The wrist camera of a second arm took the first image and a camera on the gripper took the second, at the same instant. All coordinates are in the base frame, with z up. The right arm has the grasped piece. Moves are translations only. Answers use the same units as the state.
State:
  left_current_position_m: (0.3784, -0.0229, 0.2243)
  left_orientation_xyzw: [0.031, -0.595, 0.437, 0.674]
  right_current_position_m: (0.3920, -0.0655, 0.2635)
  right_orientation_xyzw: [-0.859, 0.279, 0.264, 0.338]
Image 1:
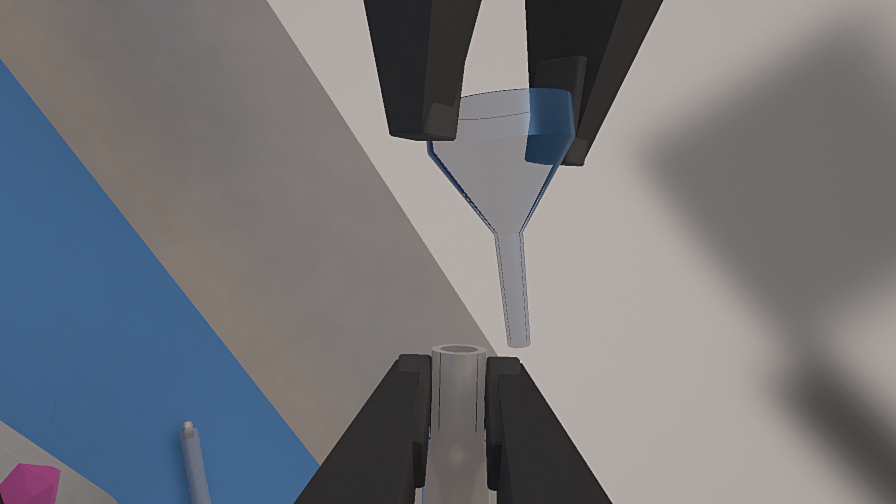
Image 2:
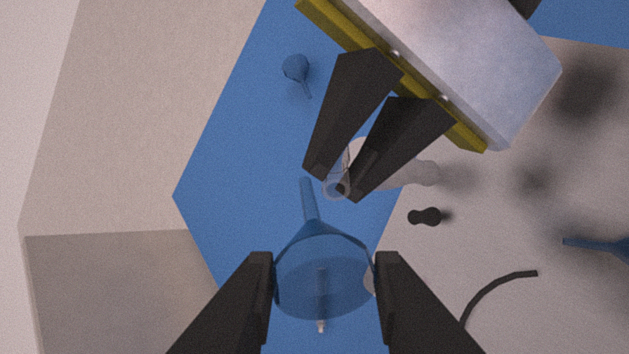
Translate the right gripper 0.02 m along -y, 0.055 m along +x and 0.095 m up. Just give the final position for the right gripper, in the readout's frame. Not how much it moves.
(0.4470, -0.0855, 0.3585)
